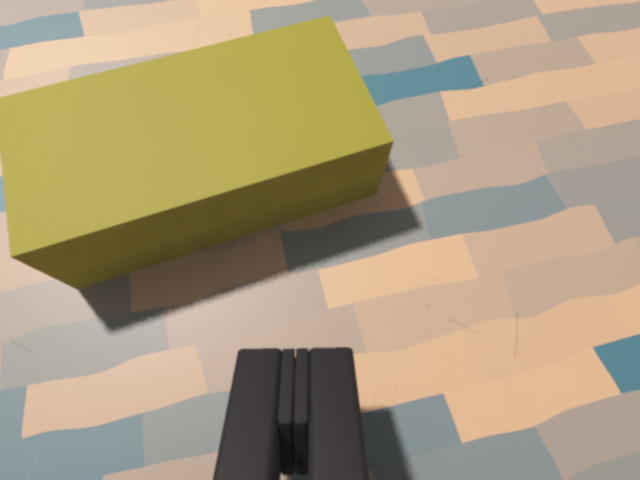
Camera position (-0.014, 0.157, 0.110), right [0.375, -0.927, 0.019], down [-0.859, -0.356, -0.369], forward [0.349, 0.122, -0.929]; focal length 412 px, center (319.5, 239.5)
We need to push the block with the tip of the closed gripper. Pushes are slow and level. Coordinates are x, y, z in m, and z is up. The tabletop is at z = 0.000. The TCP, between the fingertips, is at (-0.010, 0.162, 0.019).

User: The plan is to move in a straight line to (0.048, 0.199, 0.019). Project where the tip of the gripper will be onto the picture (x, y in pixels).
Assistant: (253, 112)

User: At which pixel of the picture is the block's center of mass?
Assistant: (205, 150)

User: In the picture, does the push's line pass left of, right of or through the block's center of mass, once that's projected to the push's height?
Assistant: Right of it

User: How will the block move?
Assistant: It slides, and turns counterclockwise by about 25° (seen from above).
